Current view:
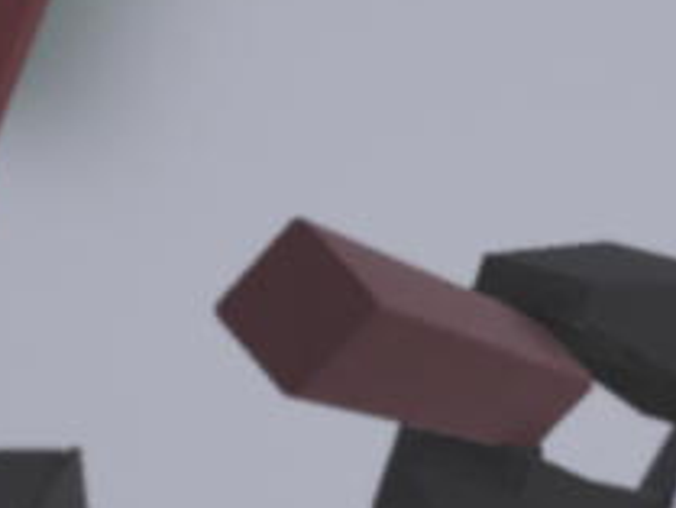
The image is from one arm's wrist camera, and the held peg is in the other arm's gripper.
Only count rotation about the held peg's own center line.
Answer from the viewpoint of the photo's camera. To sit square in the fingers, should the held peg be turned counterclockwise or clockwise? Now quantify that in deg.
counterclockwise, 28.5 deg
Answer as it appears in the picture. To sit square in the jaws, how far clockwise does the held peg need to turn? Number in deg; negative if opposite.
-28.5
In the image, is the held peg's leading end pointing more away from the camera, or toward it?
toward
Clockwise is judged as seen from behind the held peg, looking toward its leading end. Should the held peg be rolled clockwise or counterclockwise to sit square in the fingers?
clockwise
